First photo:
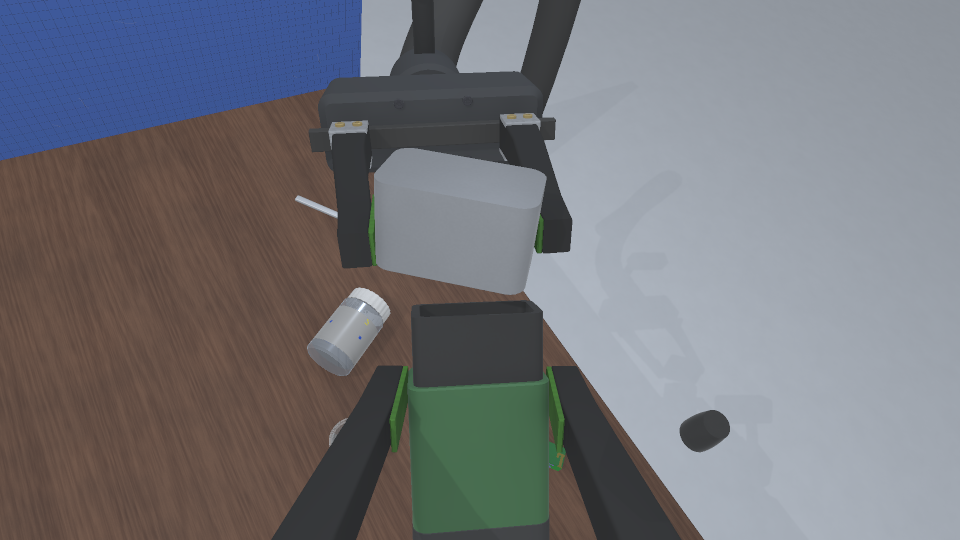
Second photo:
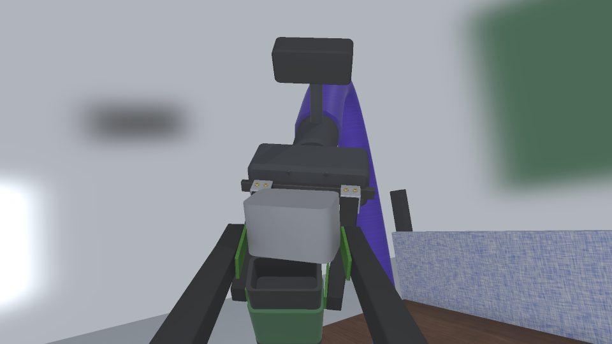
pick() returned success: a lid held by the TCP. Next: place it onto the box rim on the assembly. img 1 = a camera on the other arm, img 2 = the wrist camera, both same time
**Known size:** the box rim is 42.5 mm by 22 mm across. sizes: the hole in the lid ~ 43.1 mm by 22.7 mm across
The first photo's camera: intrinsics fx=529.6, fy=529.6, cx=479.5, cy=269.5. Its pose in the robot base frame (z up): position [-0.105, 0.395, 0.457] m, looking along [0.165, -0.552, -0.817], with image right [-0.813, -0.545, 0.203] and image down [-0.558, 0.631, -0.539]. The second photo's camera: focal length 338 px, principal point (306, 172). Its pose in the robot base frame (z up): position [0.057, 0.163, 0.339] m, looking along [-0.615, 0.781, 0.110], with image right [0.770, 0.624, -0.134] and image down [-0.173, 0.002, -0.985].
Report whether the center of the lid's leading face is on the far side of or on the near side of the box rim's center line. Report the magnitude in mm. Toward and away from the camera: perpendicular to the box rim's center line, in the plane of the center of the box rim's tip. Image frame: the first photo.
5.7 mm to the near side

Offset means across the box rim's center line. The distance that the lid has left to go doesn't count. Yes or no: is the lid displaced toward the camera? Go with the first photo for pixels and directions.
Yes

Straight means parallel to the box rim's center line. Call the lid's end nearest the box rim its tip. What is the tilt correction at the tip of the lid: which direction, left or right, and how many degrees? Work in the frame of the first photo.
Right, 6°

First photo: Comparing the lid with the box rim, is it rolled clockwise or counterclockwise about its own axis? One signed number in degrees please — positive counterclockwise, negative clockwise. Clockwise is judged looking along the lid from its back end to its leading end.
-17

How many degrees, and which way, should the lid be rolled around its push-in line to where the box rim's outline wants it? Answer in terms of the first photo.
17° counterclockwise.

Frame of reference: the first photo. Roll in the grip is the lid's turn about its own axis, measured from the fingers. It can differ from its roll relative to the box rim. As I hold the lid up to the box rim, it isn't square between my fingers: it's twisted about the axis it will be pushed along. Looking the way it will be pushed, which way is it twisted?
Clockwise

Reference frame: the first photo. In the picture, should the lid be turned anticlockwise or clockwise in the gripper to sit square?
anticlockwise

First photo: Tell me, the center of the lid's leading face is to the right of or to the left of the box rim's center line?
left

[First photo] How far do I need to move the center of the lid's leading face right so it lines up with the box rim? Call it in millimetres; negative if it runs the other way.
+5.9

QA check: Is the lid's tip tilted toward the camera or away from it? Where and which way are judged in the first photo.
The tip is tilted 28° away from the camera.

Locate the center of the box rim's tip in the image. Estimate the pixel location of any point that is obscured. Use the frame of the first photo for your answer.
(475, 308)

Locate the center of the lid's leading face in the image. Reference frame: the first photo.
(455, 259)

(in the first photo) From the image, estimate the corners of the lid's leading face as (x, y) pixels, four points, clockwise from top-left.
(398, 225), (533, 251), (522, 298), (370, 267)

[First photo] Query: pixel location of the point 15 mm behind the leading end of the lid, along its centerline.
(459, 218)

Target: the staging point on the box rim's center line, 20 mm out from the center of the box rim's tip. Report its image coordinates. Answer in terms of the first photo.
(473, 248)

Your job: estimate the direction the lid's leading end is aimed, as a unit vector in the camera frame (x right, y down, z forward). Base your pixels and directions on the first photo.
[-0.10, 0.81, 0.57]

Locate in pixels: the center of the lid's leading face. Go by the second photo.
(295, 247)

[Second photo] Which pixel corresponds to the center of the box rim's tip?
(284, 272)

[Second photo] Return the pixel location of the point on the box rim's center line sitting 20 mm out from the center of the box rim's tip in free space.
(282, 253)

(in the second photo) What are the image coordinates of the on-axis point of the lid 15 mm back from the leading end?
(293, 222)

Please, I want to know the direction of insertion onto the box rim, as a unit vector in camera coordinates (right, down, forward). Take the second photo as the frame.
[0.00, 0.73, 0.69]

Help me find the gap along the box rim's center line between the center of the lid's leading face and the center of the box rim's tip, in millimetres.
17.4

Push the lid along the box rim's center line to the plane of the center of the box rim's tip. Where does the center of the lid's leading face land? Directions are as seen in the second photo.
(296, 264)

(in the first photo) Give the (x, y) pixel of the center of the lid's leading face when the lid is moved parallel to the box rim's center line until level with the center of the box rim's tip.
(457, 312)
